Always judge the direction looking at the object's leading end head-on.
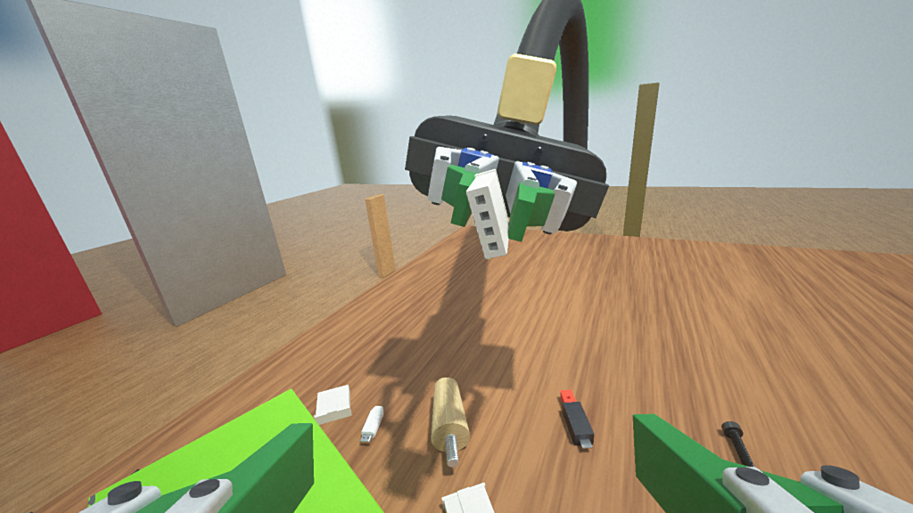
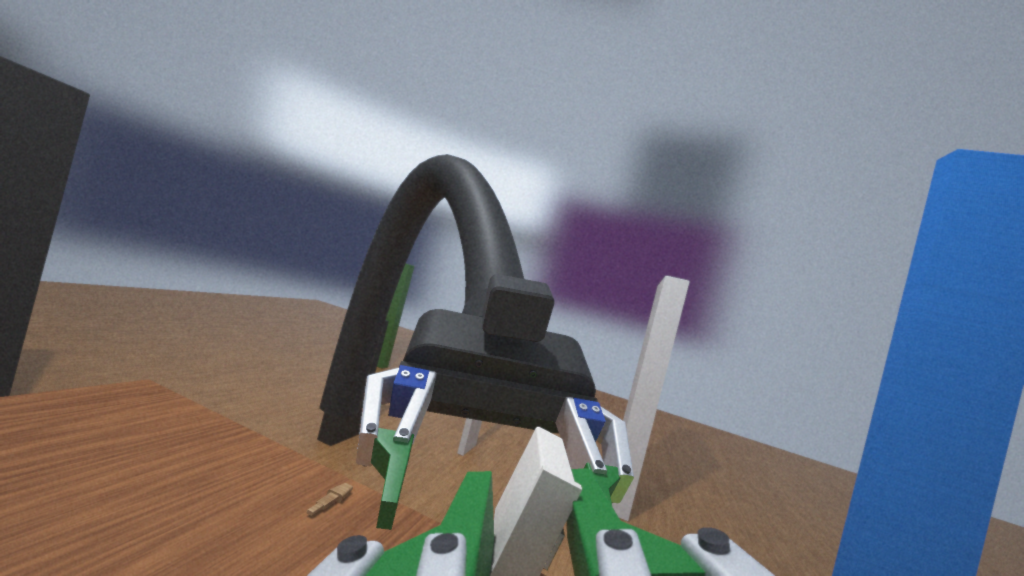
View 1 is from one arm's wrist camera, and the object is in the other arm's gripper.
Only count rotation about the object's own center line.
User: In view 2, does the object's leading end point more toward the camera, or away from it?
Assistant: away
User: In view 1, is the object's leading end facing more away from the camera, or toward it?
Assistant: toward
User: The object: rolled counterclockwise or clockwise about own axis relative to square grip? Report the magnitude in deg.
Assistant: 29° counterclockwise
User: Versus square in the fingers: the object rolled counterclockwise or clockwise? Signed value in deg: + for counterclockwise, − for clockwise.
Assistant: 29
